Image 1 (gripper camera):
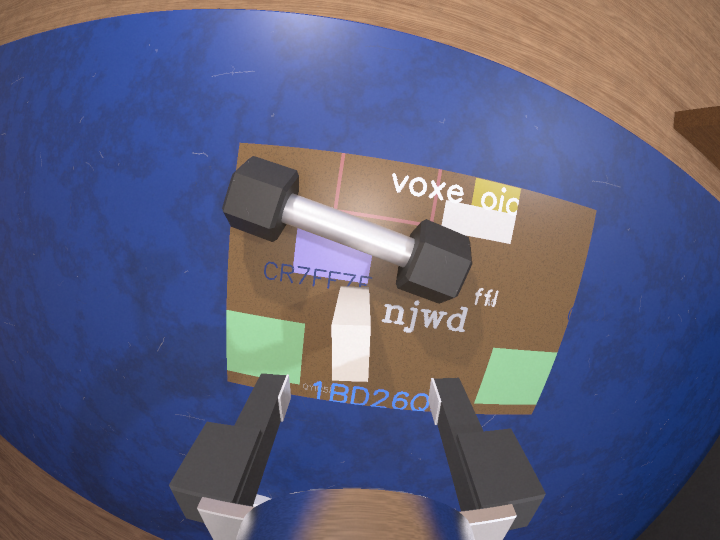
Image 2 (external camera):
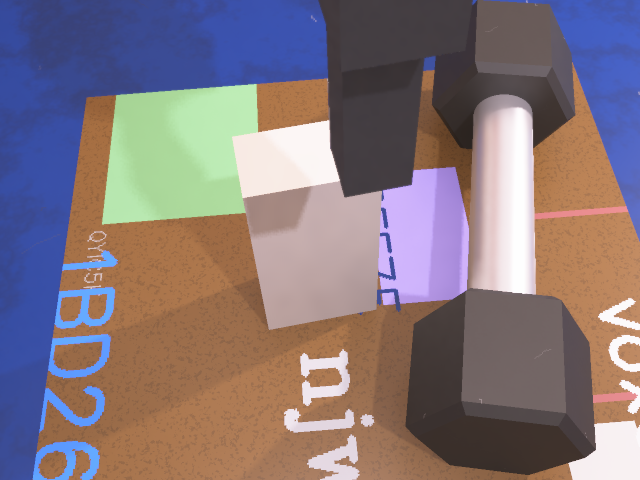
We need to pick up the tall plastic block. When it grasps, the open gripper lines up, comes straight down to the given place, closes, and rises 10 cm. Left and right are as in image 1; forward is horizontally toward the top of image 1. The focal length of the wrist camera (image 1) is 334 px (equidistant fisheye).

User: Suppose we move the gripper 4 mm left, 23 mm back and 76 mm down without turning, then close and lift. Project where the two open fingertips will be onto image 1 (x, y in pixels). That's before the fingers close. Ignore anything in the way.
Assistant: (307, 354) and (404, 357)

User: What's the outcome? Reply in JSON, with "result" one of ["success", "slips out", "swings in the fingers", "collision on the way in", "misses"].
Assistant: {"result": "success"}
